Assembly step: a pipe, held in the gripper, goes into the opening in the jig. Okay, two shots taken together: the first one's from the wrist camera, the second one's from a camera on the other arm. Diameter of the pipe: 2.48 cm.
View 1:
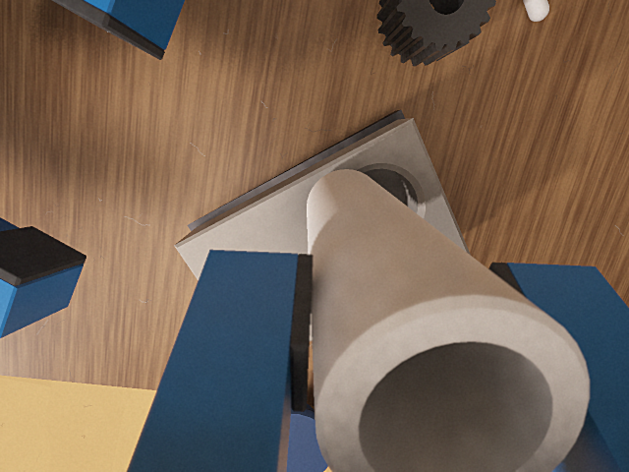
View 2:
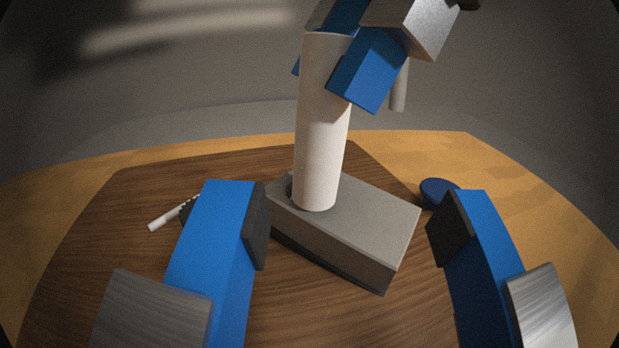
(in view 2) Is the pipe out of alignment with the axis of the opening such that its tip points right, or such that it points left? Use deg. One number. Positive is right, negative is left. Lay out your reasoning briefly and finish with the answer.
Tip at (313, 197)
50 mm back along its center line: (323, 109)
If it were straight, that would be at (325, 111)
The difference has a component of 2.0 px left
At about 2.19 px/mm, that's 2.0 / 2.19 = 0.9 mm
Its tail end leans asin(0.9 / 50) = 1° that way, so its tip points right
Answer: 1
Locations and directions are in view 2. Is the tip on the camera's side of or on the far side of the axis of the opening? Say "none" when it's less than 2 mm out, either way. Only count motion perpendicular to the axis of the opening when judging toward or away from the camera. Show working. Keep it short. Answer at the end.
View 2: tip at (313, 197), opening at (306, 188)
View 1: tip at (345, 208), opening at (379, 209)
Let g be the gap along the axis, d the offset away from view 2's camera, and s the offset to the right in view 2
s ≈ 4.8 mm
In view 2 it looks -4.2 mm out along the axis: 0.8 g + 0.61 d - 0.01 s = -4.2
In view 1 it looks -6.9 mm out along the axis: 0.28 g + 0.89 d + 0.36 s = -6.9
Solving: g = 2.9 mm, d = -10.6 mm
Answer: Camera's side
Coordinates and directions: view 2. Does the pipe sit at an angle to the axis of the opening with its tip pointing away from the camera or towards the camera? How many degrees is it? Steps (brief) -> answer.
If it were straight, the pipe would be seen about 51° from end-on
It's seen about 53° from end-on
Its tail end leans 53 - 51 = 2° away from the camera, so its tip points towards the camera
Answer: Towards, 2 degrees
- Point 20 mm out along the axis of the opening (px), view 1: (391, 226)
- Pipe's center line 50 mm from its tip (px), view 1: (376, 270)
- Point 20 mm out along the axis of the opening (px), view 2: (309, 160)
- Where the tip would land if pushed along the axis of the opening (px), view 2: (313, 200)
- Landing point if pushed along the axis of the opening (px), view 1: (344, 206)
